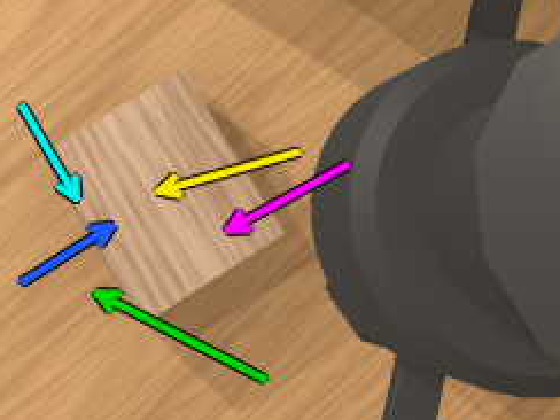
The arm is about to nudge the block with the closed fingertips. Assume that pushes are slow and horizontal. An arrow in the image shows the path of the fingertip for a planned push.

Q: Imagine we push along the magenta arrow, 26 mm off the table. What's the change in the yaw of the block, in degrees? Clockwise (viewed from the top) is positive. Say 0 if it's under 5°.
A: 27
